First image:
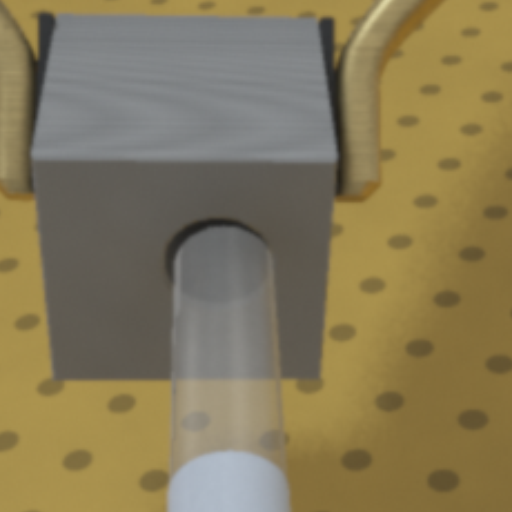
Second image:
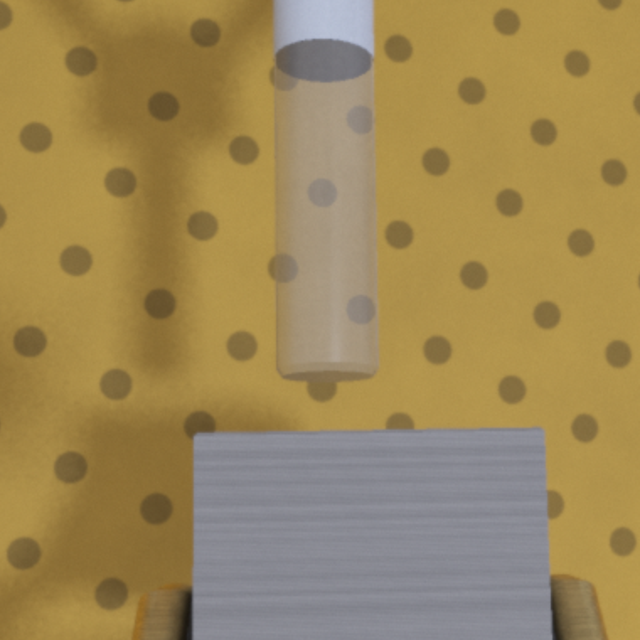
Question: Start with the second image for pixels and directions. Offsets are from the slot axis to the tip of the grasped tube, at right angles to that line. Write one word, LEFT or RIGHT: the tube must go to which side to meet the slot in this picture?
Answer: RIGHT
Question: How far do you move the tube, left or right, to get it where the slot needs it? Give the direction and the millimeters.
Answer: 0.8 mm right
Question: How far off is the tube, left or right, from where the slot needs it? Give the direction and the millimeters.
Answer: 0.8 mm left
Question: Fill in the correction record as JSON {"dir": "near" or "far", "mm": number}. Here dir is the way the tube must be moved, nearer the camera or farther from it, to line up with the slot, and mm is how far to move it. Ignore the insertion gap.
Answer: {"dir": "far", "mm": 6.0}
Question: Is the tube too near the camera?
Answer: Yes
